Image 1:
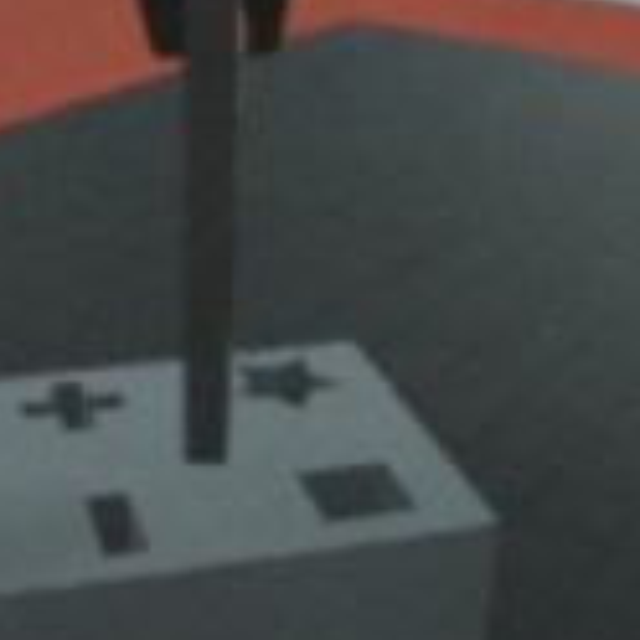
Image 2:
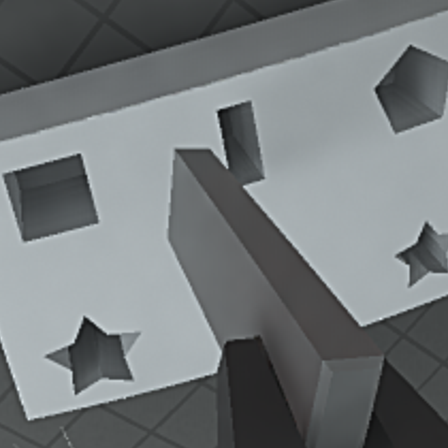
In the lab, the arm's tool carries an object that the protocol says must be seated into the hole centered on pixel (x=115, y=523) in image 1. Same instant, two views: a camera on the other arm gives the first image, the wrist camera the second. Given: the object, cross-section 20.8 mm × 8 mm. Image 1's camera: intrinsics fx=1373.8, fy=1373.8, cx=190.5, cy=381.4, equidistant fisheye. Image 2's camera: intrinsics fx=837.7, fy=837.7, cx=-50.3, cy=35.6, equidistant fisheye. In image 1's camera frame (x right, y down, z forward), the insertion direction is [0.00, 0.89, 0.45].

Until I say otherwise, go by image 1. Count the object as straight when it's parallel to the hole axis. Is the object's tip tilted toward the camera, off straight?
No.

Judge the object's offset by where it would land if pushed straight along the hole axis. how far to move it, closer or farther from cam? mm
closer, 2.7 mm

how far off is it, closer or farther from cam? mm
farther, 2.7 mm

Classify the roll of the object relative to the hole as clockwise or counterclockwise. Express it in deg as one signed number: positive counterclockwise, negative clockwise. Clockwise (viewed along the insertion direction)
-17

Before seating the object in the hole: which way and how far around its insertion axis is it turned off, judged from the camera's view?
clockwise 17°

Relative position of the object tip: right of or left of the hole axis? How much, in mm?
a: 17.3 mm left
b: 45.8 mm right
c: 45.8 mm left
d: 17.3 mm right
d

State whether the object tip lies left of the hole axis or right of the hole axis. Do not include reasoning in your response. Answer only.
right

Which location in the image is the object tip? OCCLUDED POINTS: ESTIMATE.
[207, 433]

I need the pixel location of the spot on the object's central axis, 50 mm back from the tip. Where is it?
[211, 186]

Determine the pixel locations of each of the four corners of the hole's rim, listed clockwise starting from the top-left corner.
[83, 497], [127, 491], [150, 550], [103, 557]

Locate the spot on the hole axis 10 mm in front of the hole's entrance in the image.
[114, 477]

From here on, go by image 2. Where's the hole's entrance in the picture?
[241, 145]

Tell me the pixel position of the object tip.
[187, 192]

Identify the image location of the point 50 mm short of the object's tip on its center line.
[247, 285]

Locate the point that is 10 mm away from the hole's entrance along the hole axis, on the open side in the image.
[253, 161]

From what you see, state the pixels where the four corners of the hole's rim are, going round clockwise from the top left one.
[216, 110], [251, 100], [265, 179], [232, 189]

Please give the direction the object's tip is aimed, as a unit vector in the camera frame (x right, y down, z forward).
[0.07, -0.13, 0.99]

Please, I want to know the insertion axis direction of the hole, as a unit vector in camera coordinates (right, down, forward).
[0.05, -0.25, 0.97]

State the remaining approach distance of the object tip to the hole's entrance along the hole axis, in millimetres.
17.5 mm

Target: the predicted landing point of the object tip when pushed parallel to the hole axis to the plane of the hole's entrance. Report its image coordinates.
[172, 162]

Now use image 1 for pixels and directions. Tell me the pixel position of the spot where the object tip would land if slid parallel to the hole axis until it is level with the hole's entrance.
[207, 514]
